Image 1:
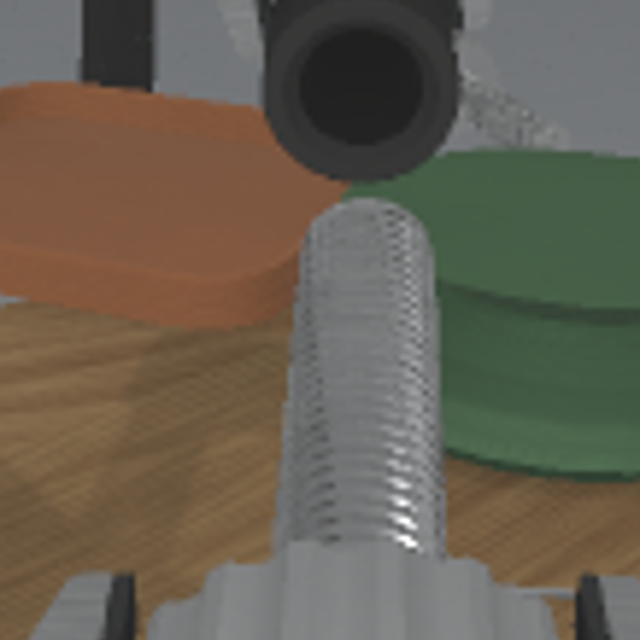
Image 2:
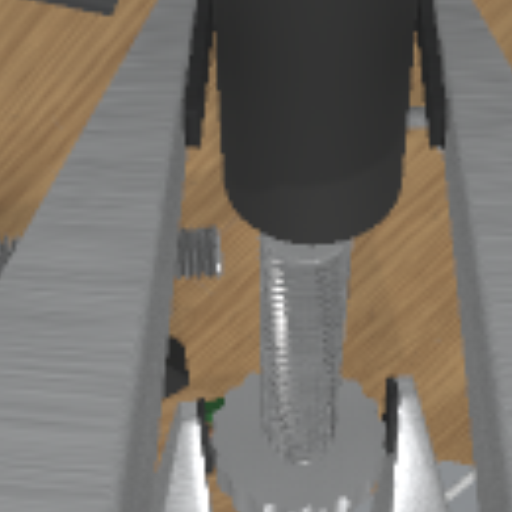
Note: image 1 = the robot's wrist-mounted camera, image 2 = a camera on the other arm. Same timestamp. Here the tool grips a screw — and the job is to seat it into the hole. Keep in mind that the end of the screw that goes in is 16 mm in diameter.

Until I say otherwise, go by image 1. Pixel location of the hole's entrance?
(361, 93)
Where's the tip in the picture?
(366, 254)
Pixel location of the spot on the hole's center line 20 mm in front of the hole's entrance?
(360, 152)
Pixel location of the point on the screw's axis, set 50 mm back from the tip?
(361, 500)
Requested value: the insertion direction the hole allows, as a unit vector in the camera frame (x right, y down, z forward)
[0.00, -0.39, 0.92]
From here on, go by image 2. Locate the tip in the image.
(306, 224)
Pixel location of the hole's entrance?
(312, 177)
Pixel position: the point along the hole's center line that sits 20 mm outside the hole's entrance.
(311, 257)
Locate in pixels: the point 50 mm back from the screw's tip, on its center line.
(300, 368)
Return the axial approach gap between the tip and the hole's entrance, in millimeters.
25.5 mm
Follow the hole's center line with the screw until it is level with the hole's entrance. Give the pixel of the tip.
(307, 123)
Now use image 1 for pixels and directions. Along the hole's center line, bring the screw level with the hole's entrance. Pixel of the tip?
(366, 170)
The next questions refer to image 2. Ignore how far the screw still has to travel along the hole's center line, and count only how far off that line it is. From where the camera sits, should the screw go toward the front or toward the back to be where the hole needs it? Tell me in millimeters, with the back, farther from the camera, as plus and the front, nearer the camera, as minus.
-10.9 mm
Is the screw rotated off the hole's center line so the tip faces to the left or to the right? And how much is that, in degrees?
Right, 1.0 degrees
